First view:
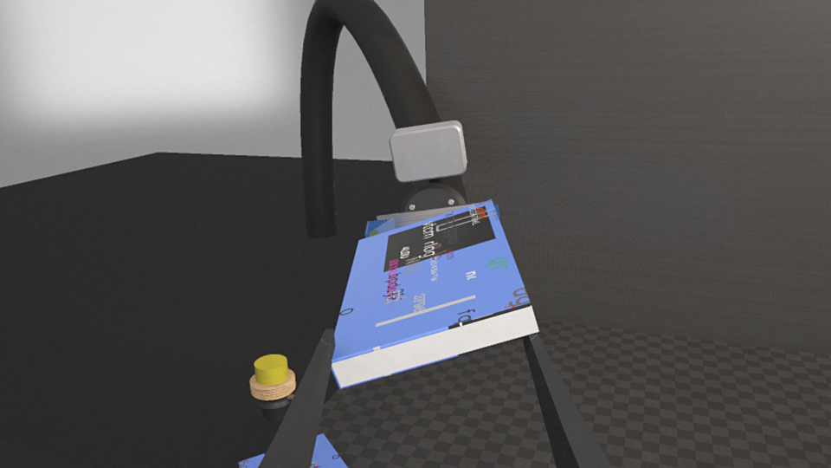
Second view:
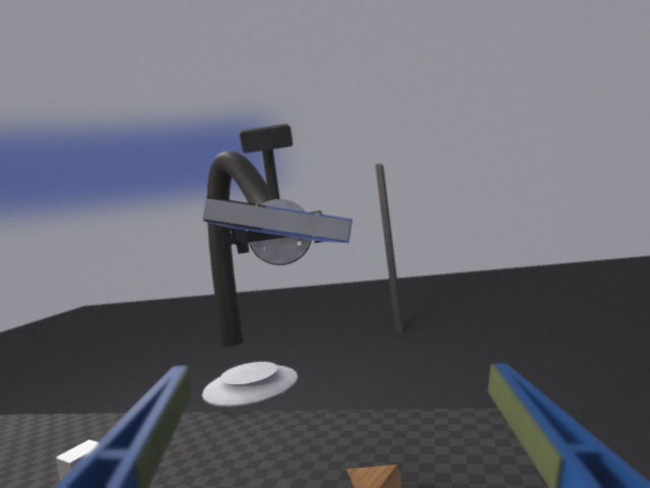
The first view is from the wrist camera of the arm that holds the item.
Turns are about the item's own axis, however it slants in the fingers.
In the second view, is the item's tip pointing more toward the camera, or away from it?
Toward
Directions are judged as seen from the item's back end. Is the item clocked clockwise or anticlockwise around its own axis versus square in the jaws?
Anticlockwise
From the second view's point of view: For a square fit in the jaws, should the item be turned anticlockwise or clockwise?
Anticlockwise
